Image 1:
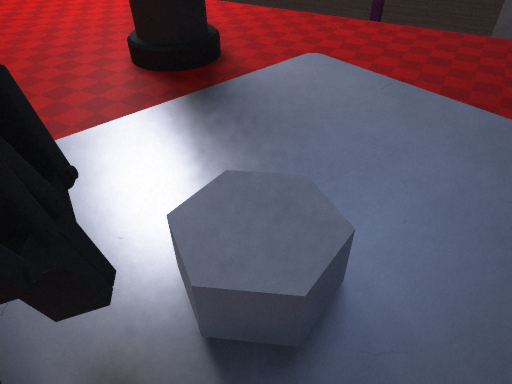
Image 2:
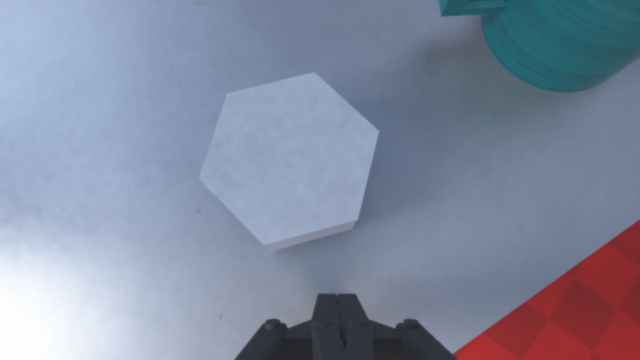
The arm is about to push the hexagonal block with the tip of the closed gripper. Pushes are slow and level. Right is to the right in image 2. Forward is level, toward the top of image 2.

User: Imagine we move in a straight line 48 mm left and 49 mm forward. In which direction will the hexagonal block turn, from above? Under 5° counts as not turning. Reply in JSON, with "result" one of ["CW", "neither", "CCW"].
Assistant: {"result": "CW"}

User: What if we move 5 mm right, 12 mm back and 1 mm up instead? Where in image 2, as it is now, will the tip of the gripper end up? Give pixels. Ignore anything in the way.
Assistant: [351, 354]
